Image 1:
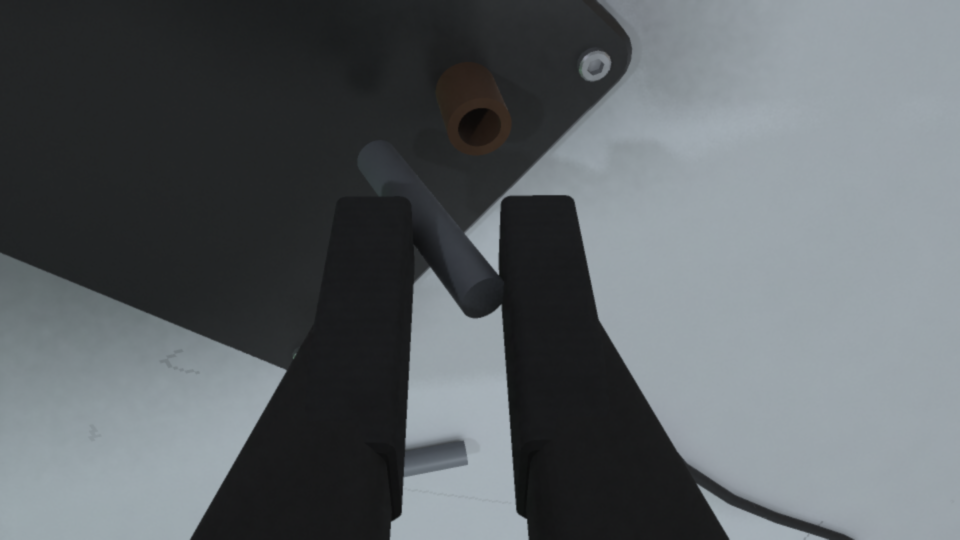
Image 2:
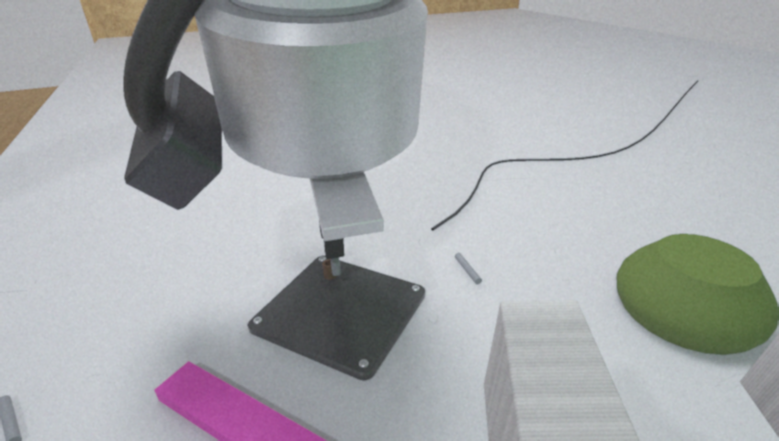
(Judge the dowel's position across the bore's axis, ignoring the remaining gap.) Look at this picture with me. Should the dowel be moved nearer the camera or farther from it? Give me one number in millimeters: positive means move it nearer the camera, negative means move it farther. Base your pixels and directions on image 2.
-12 mm
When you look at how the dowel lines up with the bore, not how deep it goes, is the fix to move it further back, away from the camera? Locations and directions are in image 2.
Yes
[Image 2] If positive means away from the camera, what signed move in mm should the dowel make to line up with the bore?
+12 mm
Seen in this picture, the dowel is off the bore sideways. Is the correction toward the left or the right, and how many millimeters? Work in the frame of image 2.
Toward the left, 4 mm
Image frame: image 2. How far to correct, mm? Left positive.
4 mm
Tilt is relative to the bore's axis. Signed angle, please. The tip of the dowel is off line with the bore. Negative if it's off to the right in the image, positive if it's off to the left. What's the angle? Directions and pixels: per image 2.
-1.8°
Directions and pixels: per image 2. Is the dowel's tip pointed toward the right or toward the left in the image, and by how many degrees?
Toward the right, 1.8°
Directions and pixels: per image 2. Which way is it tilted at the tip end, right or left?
right
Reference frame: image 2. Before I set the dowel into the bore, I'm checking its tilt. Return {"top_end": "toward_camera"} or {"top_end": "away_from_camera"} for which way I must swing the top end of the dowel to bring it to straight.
{"top_end": "toward_camera"}
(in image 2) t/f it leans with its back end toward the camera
false
